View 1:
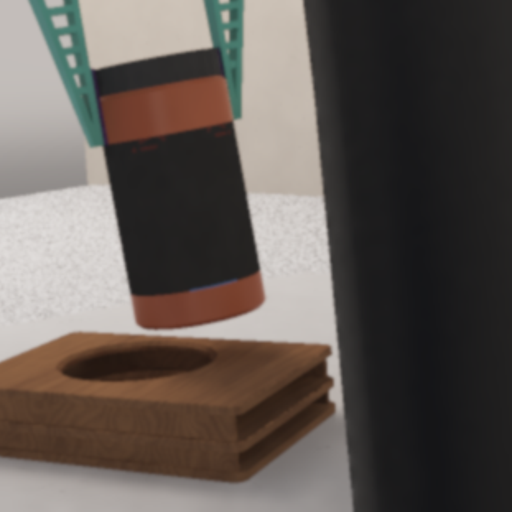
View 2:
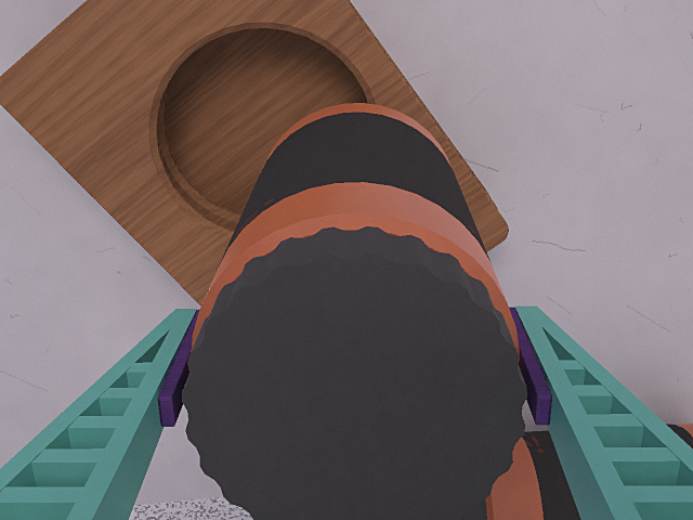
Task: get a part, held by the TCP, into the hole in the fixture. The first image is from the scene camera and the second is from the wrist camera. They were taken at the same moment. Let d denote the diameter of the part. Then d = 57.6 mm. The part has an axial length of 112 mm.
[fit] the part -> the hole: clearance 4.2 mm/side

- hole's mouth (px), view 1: (136, 359)
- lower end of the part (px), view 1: (201, 314)
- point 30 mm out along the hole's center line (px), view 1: (131, 291)
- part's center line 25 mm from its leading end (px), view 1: (191, 258)
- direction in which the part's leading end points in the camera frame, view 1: [0.18, 0.98, 0.02]
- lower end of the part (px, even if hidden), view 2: (357, 200)
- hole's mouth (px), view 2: (265, 141)
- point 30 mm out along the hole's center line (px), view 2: (263, 175)
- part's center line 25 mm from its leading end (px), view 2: (356, 229)
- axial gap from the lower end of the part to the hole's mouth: 18 mm
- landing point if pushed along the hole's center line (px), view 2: (352, 178)
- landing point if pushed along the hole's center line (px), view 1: (204, 355)
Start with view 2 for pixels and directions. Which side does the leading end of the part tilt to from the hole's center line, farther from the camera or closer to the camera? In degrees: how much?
5° farther
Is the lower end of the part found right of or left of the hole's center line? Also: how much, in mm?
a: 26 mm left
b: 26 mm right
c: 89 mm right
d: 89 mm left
b
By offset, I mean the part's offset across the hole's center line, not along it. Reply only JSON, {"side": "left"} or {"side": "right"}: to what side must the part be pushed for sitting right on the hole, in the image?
{"side": "left"}
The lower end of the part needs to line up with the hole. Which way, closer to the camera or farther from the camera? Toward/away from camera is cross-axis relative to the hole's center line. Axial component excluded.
closer
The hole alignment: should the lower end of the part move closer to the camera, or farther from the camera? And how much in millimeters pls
14 mm closer
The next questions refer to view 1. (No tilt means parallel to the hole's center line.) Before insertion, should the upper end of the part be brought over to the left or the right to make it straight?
right
